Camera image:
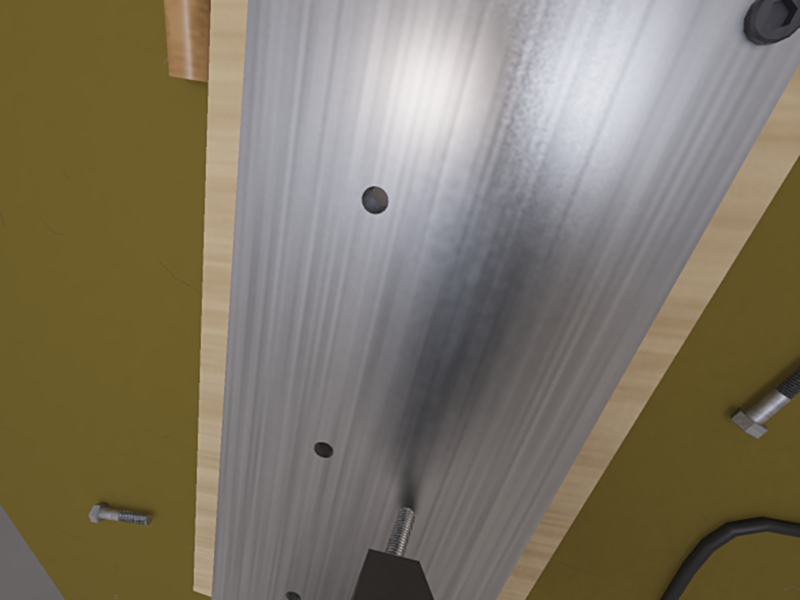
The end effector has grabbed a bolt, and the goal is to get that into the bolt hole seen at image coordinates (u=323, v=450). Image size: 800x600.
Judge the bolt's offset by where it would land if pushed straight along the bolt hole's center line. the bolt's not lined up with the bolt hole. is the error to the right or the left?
to the right
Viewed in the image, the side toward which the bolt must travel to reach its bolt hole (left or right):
Left
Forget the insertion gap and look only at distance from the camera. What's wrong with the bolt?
Too far from the camera.
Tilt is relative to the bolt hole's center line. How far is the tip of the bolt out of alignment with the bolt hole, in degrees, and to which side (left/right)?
7 degrees, right
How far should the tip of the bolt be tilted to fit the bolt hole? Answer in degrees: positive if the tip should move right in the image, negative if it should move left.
-7°
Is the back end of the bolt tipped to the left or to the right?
left
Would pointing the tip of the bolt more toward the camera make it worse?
No
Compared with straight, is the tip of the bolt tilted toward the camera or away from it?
The tip is tilted 3° away from the camera.
